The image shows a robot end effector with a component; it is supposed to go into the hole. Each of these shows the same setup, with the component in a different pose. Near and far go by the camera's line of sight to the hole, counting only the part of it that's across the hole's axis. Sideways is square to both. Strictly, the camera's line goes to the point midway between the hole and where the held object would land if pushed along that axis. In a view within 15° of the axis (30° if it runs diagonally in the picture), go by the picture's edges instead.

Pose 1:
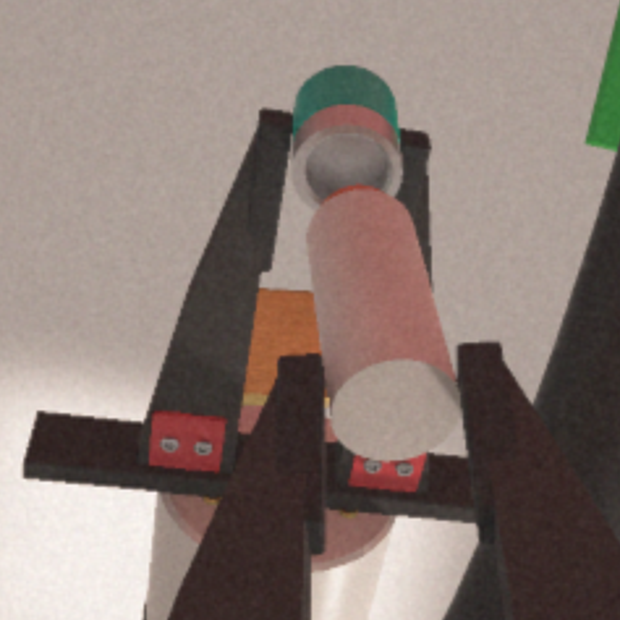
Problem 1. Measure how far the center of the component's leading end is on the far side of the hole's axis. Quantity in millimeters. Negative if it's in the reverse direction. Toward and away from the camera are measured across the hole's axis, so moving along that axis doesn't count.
1.8
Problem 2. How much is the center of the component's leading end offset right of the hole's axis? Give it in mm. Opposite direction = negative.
1.6
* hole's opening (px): [346, 173]
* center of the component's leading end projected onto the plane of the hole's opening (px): [355, 181]
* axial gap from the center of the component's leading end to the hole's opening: 12.8 mm

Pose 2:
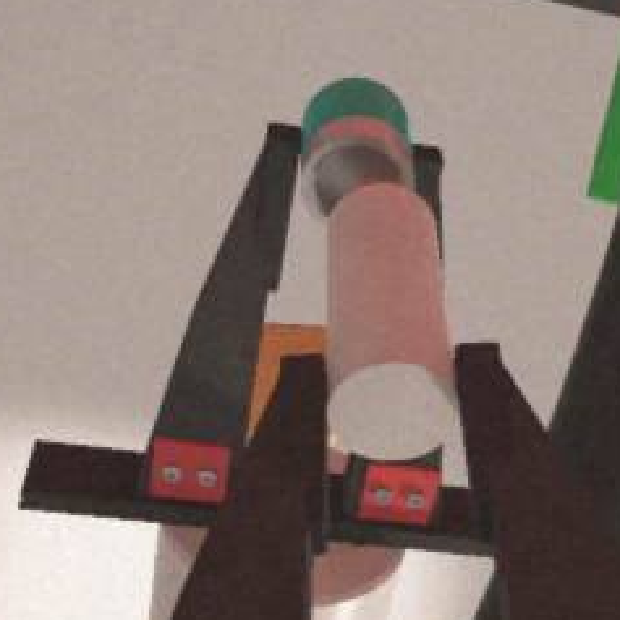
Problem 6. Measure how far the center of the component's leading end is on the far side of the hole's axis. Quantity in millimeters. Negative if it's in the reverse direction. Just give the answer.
3.0
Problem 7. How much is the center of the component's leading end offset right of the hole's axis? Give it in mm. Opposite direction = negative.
3.8
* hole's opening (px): [357, 186]
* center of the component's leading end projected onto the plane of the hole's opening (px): [378, 199]
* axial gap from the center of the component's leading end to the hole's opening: 4.5 mm

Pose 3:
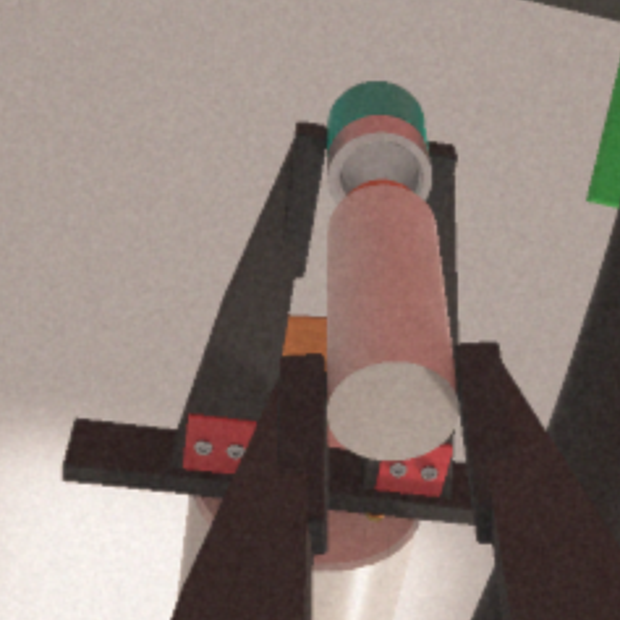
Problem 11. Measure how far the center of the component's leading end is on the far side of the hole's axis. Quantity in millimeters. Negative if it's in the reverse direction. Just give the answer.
-6.5
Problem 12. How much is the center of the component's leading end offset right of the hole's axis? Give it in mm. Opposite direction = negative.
-0.3
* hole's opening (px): [379, 179]
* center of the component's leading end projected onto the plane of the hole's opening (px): [376, 151]
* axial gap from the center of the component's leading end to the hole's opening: 23.3 mm

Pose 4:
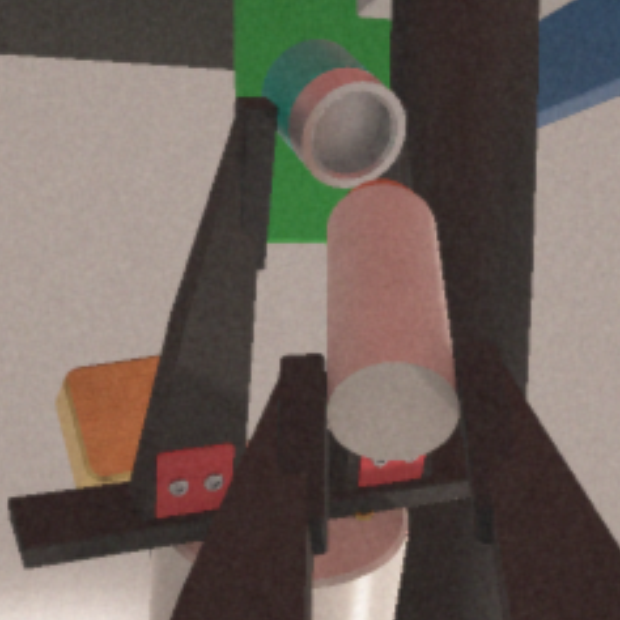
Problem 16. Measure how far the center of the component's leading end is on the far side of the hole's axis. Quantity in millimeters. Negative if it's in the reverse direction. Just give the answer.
6.7
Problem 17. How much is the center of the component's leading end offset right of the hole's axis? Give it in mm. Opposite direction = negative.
-6.3
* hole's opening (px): [354, 136]
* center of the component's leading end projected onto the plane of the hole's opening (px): [350, 180]
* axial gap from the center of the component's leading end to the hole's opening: 14.2 mm

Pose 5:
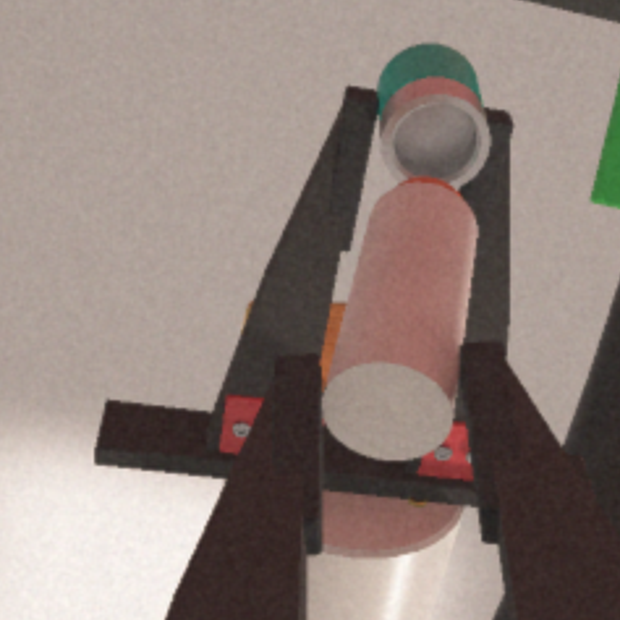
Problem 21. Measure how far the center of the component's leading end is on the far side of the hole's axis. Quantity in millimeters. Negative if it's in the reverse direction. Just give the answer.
2.7
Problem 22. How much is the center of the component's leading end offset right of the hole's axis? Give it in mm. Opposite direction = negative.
-3.4
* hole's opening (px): [435, 145]
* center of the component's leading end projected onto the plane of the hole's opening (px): [419, 159]
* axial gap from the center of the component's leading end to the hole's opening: 18.9 mm

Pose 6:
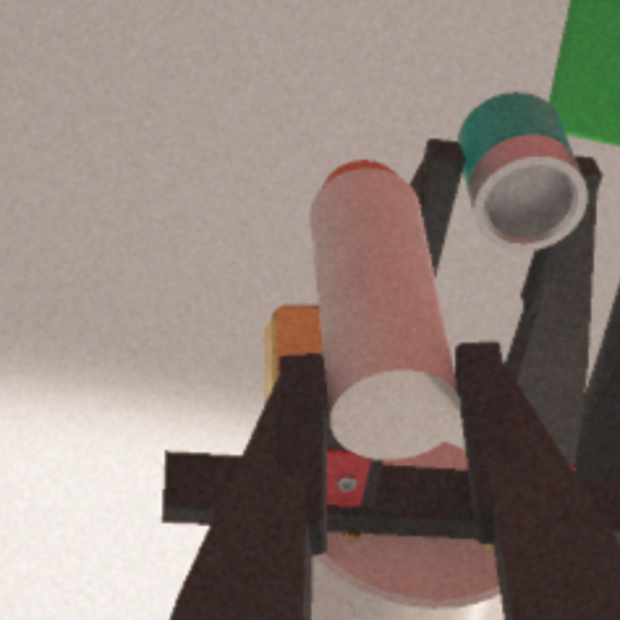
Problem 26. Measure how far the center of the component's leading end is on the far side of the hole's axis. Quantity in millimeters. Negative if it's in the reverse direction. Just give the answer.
-12.2
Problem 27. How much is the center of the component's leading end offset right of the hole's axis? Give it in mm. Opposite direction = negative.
-29.8
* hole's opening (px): [530, 205]
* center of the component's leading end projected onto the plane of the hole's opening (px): [361, 191]
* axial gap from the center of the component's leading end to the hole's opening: 0.4 mm

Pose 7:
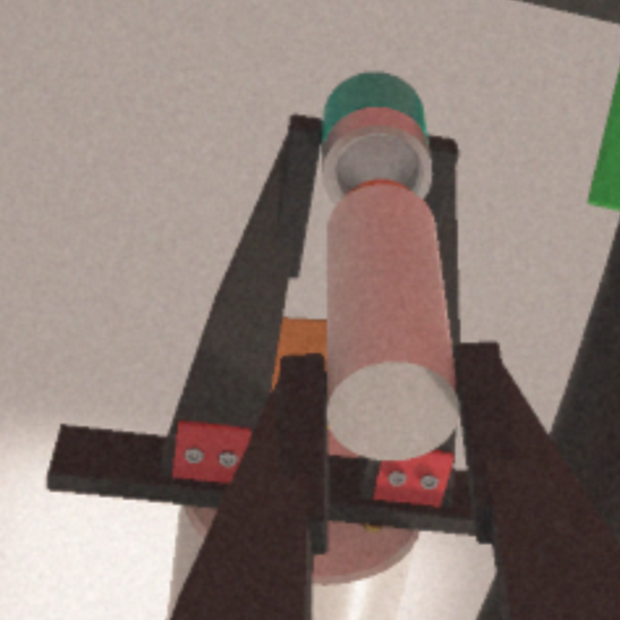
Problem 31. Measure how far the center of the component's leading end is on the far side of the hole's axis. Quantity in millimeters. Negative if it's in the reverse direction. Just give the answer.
0.0
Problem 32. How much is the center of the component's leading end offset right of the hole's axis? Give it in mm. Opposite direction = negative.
0.0
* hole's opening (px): [377, 175]
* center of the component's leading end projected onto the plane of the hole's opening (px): [377, 175]
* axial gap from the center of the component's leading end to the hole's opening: 14.0 mm
